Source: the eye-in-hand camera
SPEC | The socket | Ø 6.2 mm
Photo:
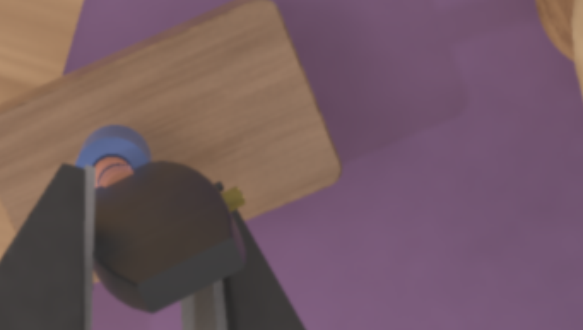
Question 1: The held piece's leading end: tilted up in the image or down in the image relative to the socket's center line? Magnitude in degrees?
2° down

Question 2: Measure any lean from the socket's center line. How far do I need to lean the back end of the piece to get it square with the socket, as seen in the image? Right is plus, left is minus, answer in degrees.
-12°

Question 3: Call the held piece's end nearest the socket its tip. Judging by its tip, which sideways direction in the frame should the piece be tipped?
Right

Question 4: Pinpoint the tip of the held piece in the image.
(111, 176)

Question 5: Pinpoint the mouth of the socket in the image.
(112, 175)

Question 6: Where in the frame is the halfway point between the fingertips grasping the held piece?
(138, 203)

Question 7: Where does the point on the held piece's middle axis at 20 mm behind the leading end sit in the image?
(138, 209)

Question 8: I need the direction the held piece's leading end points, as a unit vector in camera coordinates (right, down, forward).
[-0.17, -0.19, 0.97]

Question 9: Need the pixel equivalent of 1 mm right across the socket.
7.1

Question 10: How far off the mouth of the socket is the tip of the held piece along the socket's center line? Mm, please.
Unclear from nearly end-on: roughly 0 to 11 mm. A look from the side would settle it.

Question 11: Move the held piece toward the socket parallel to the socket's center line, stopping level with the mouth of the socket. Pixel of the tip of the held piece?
(112, 175)
